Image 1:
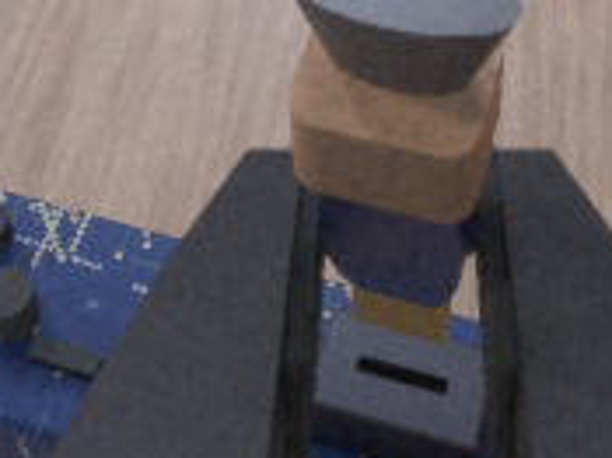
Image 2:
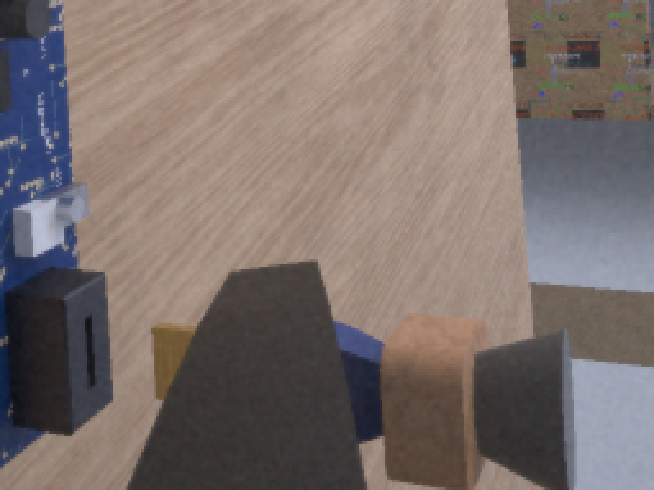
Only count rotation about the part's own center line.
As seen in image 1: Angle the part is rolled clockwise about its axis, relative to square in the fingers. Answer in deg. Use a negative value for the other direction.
16
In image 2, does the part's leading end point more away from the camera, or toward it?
away
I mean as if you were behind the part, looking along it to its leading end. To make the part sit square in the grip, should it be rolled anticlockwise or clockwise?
anticlockwise
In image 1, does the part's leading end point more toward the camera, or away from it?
away
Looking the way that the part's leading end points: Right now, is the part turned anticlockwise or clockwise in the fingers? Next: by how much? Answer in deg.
clockwise, 16°
